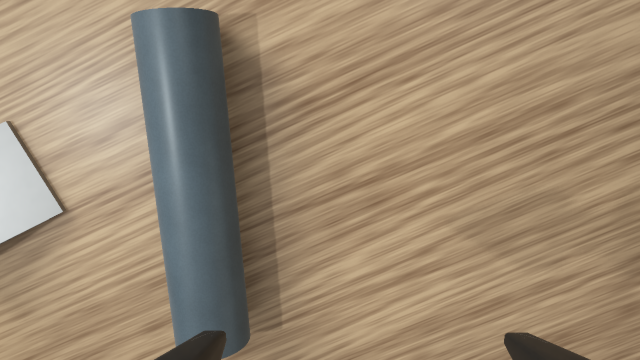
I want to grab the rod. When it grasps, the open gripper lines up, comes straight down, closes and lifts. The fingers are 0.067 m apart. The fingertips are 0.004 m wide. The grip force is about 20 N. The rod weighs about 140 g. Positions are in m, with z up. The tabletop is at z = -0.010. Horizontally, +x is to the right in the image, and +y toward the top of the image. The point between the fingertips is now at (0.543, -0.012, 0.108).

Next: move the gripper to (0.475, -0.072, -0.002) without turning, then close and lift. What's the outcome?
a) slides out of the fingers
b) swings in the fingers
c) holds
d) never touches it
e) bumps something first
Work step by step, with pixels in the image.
Open fingertips: (147, 325) and (276, 325)
Their height above the table: 0.008 m
Way in: clear.
The fingers overlap it by 0.028 m from their tips.
Width at the pads: 0.035 m
Once gripped, the pads press on it head-on.
Weight: about 140 g
Center of mass: (196, 189), 0.076 m horizontally from the middle of where it's gripped
The pads can hold that.
Answer: c
